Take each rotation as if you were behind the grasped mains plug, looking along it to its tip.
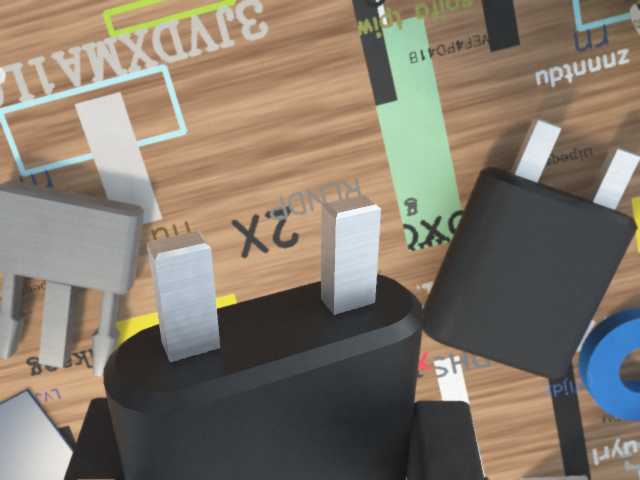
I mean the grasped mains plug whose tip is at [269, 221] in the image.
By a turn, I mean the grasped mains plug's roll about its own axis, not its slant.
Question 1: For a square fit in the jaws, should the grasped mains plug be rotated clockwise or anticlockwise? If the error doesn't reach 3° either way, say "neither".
anticlockwise
